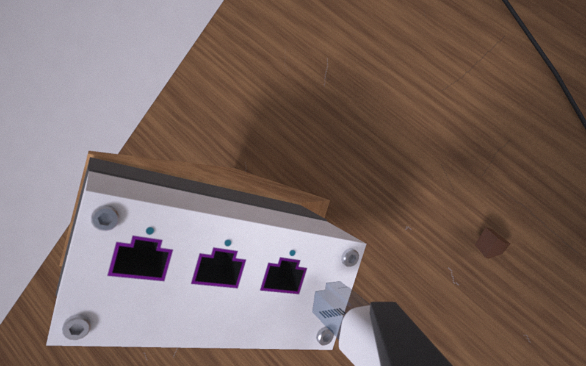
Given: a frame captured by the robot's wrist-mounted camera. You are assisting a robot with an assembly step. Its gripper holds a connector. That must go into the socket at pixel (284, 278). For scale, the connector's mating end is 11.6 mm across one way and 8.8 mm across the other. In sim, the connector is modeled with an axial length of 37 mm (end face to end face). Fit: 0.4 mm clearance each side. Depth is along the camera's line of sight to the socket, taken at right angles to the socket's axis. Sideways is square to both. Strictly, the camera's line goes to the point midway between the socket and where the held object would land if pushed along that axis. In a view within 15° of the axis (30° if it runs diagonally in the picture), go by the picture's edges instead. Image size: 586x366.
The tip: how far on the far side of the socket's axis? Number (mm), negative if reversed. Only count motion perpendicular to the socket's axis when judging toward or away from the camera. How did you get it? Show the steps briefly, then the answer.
Tip at [330, 298], socket at [284, 278]
Gap along the axis ≈ 12.5 mm
Pushed straight in, it lands at [310, 280]
Its miss has a component of 20.6 px away from the camera
Scale that way ≈ 2.56 px/mm
Offset = 20.6 / 2.56 = 8.0 mm
=> 8.0
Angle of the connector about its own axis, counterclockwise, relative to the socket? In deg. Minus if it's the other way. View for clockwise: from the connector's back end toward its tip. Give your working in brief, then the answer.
Across its tip, its midline runs from [328, 312] to [332, 285]
Matched to the socket, that would run from [325, 312] to [334, 285]
So it's rolled about 12° counterclockwise
=> 12
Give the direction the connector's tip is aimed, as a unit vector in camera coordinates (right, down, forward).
[-0.46, -0.24, 0.86]
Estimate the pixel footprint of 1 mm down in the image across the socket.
3.3
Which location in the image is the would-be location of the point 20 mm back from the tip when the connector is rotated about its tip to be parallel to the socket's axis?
[371, 336]
